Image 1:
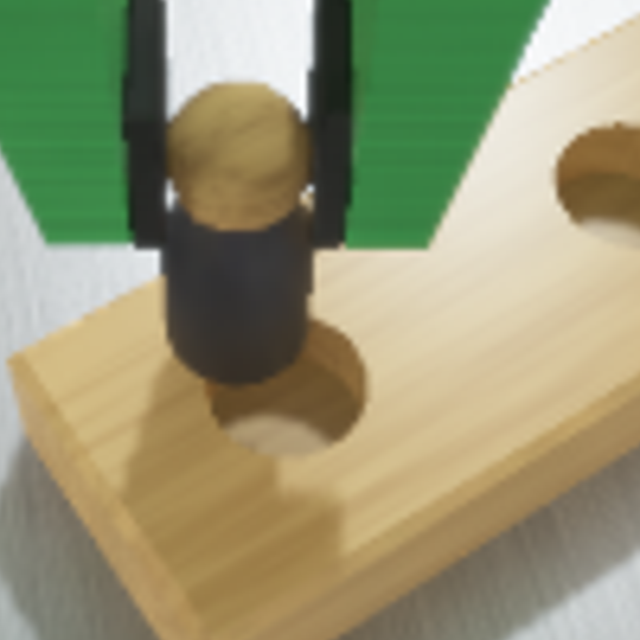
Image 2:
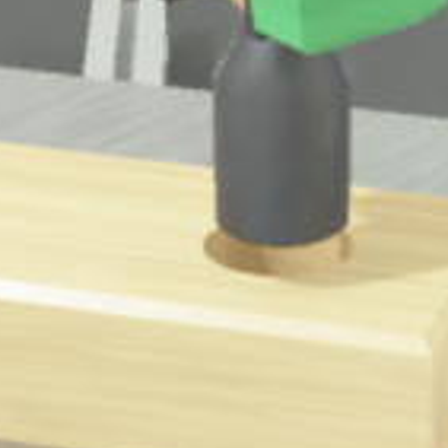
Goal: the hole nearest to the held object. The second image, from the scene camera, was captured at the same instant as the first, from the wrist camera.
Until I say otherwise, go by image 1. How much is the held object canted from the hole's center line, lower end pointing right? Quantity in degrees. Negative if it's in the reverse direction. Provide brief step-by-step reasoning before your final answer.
Lower end at (237, 325)
20 mm back along its center line: (238, 188)
If it were straight, that would be at (237, 188)
The difference has a component of 1.1 px right
At about 13.64 px/mm, that's 1.1 / 13.64 = 0.1 mm
Its tail end leans asin(0.1 / 20) = 0° that way
Final answer: 0
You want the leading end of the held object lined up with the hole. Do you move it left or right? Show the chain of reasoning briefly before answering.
Lower end at (237, 325), hole at (286, 383)
Gap along the axis ≈ 4.5 mm
Pushed straight in, it lands at (237, 351)
Its miss has a component of 50.7 px left
Scale that way ≈ 11.71 px/mm
Offset = 50.7 / 11.71 = 4.3 mm
Final answer: Right
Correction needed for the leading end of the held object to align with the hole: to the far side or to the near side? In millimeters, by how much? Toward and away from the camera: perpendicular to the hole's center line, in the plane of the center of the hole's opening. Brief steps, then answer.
Image 1: lower end at (237, 325), hole at (286, 383)
Image 2: lower end at (282, 222), hole at (279, 245)
Let g be the gap along the axis, d the offset away from image 1's camera, and s the offset to the right in image 1
s ≈ -4.3 mm
In image 1 it looks 4.6 mm out along the axis: 0.47 g + 0.88 d + 0.03 s = 4.6
In image 2 it looks 2.0 mm out along the axis: 0.92 g - 0.25 d + 0.32 s = 2.0
Solving: g = 4.5 mm, d = 3.0 mm
Final answer: Near side, 3.0 mm
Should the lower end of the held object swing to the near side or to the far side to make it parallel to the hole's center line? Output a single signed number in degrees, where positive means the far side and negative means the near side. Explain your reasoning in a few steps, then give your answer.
If it were straight, the held object would be seen about 30° from end-on
It's seen about 30° from end-on
Its tail end leans 30 - 30 = 0°
Final answer: 0
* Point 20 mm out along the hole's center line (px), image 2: (279, 37)
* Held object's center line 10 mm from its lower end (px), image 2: (282, 116)
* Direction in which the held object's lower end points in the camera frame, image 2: [-0.02, 0.91, 0.42]
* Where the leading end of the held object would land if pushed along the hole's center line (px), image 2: (282, 269)
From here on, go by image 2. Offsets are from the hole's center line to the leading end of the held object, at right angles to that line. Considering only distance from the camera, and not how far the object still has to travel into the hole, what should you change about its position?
Move it farther from the camera
